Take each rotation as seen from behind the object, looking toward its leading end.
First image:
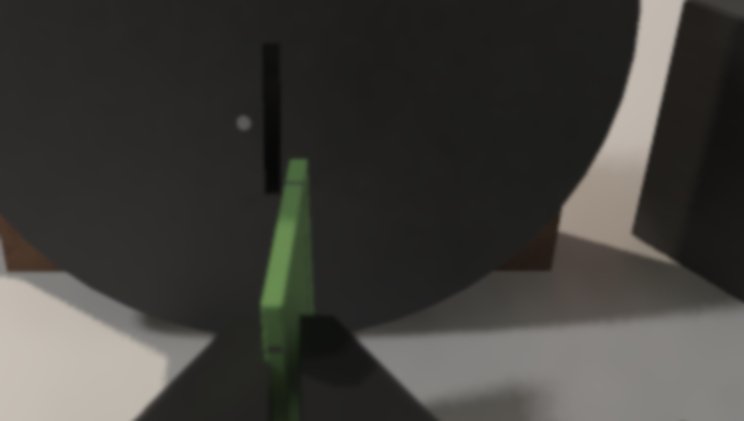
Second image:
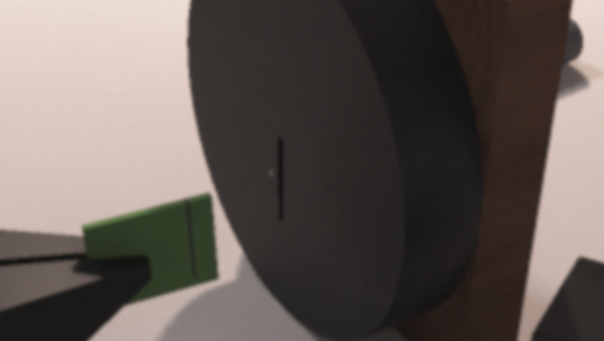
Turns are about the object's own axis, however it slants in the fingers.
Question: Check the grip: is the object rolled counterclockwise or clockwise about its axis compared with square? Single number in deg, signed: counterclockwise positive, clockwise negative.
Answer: +3
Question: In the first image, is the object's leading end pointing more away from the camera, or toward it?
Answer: away
